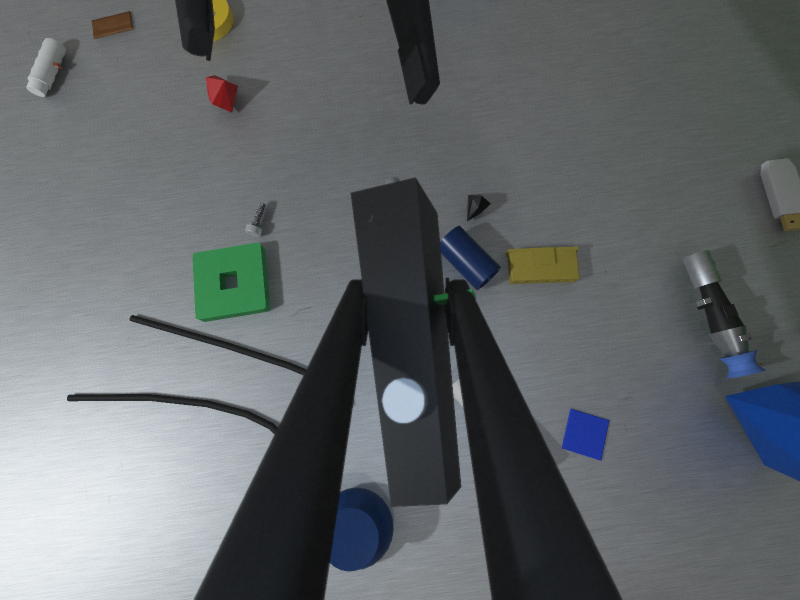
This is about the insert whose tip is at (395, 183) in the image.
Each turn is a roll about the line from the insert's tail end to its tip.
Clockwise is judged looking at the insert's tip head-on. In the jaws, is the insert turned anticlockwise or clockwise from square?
Clockwise

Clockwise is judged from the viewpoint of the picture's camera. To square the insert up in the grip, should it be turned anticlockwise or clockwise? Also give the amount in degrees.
16.5° clockwise

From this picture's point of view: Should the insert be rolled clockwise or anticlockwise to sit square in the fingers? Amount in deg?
16.5° clockwise
